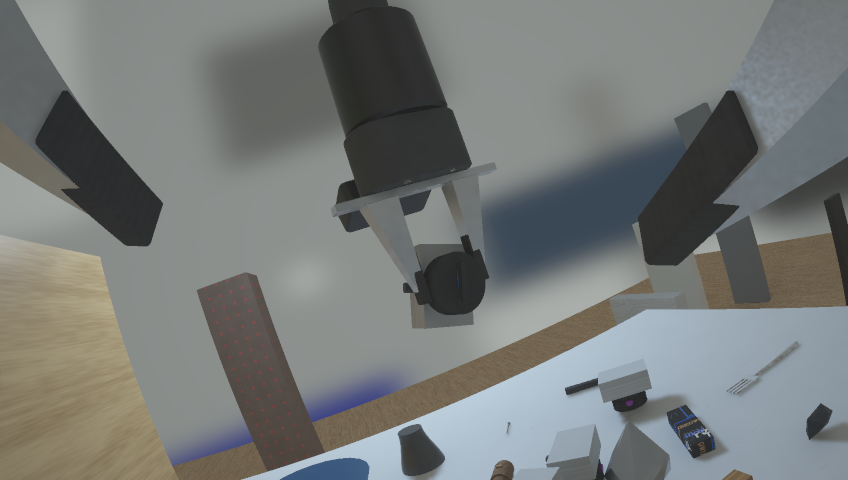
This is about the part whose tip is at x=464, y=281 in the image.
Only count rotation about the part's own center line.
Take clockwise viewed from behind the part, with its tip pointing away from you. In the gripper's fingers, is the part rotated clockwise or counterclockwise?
counterclockwise
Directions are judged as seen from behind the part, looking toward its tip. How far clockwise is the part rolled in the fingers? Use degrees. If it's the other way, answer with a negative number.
-17
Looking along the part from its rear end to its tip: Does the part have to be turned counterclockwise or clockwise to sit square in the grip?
clockwise
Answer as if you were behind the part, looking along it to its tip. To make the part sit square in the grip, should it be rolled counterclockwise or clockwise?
clockwise
